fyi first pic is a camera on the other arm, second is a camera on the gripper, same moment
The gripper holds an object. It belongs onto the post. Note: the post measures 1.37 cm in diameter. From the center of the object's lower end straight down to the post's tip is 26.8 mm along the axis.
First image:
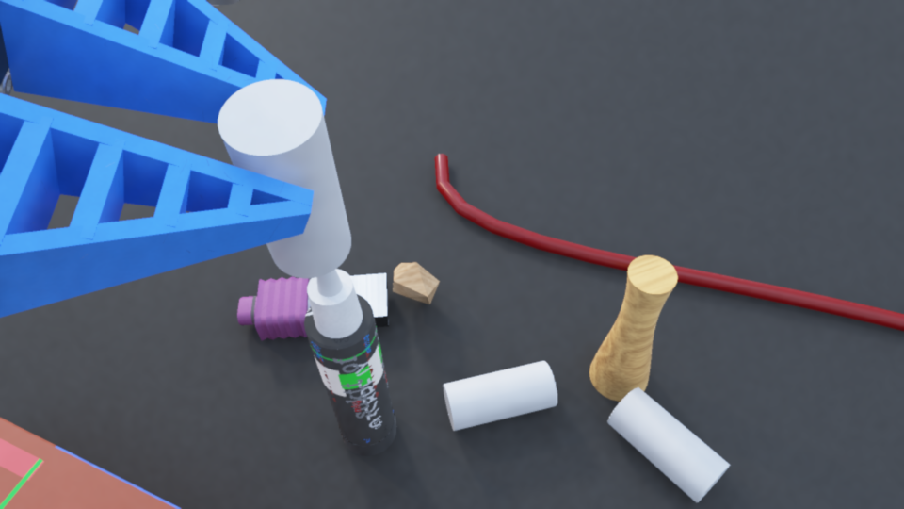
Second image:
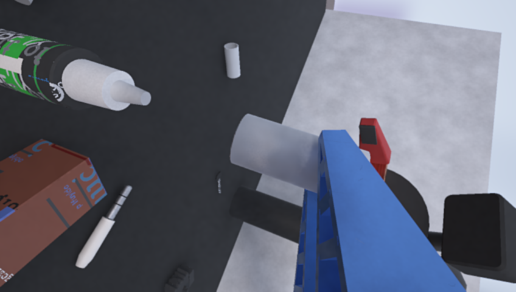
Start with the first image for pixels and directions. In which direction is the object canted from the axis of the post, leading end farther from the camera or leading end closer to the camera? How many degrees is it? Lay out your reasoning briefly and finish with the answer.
Leading end at [311, 244]
30 mm back along its center line: [281, 152]
If it were straight, that would be at [281, 139]
The difference has a component of 12.3 px closer to the camera
At about 3.69 px/mm, that's 12.3 / 3.69 = 3.3 mm
Its tail end leans asin(3.3 / 30) = 6° that way, so its leading end points farther from the camera
Final answer: farther, 6 deg

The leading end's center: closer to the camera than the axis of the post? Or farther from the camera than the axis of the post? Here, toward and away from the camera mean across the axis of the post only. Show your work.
The first image: leading end at [311, 244], post at [323, 263]
The second image: leading end at [240, 138], post at [145, 98]
Let g be the gap along the axis, d the offset away from the first image's camera, and s the offset to the right in the first image
s ≈ -1.5 mm
In the first image it looks 4.6 mm out along the axis: 0.64 g + 0.77 d + 0.01 s = 4.6
In the second image it looks 30.5 mm out along the axis: 0.75 g - 0.65 d + 0.11 s = 30.5
Solving: g = 26.8 mm, d = -16.3 mm
Final answer: closer
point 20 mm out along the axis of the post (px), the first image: [309, 211]
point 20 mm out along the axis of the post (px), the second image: [202, 114]
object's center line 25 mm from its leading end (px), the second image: [313, 162]
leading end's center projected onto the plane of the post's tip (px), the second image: [173, 118]
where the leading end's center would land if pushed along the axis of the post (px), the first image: [331, 314]
